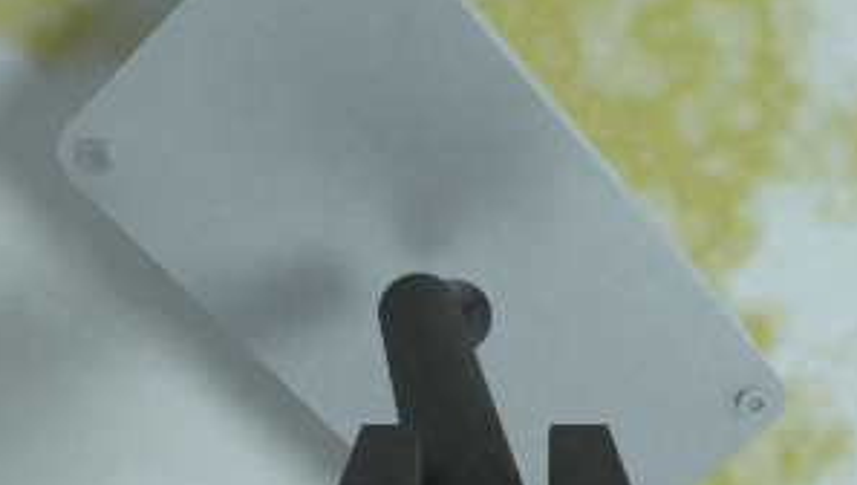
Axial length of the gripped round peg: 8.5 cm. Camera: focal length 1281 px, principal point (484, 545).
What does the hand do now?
Tilt the gripped round peg's back end 7° left and 3° towards the camera, pivoting on its tip. Move the gripped round peg 5.1 mm right and 8.2 mm away from the camera. Then push it straight in.
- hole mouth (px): (453, 317)
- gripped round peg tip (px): (418, 312)
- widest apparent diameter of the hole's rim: 79 px
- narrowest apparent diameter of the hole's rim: 76 px
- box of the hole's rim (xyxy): [414, 279, 492, 355]
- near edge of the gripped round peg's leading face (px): (419, 272)
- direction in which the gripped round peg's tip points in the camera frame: [-0.14, -0.50, 0.85]
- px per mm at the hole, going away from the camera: 6.2
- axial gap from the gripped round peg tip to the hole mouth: 24.6 mm
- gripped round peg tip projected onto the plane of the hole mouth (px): (421, 264)
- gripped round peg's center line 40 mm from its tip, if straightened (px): (411, 420)
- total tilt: 7°
